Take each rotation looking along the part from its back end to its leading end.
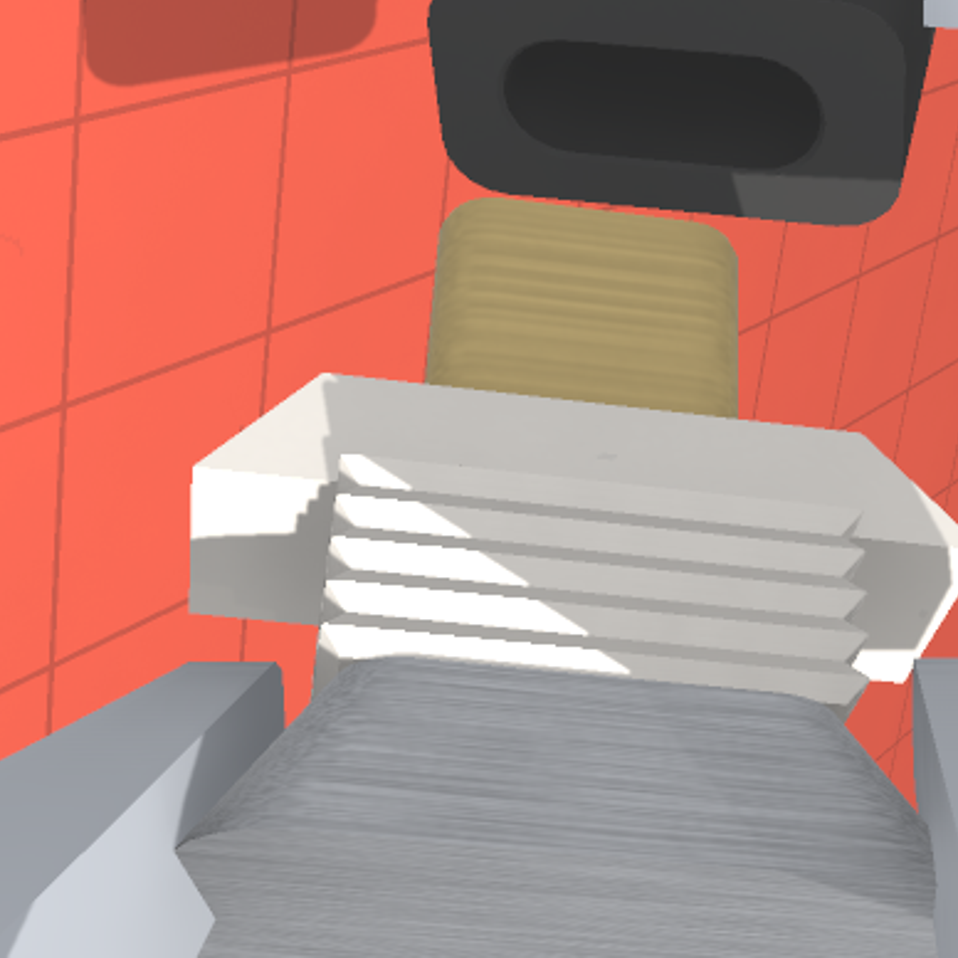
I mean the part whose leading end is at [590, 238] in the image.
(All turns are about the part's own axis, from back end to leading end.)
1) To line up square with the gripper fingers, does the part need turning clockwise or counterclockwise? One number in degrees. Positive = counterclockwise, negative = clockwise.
14
